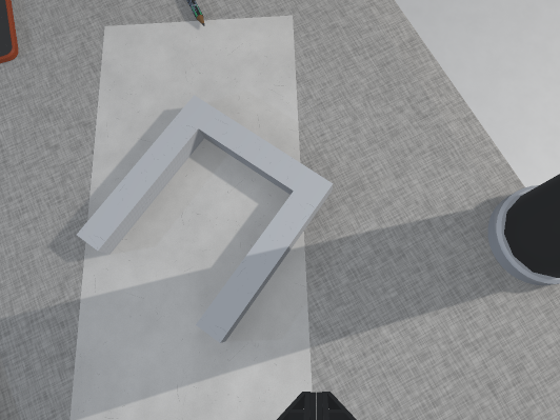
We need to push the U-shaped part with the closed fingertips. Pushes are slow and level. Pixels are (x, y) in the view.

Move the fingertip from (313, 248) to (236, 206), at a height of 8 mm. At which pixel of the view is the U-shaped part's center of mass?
(220, 196)

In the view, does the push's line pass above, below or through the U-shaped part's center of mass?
Through it

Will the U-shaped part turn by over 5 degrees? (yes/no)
no
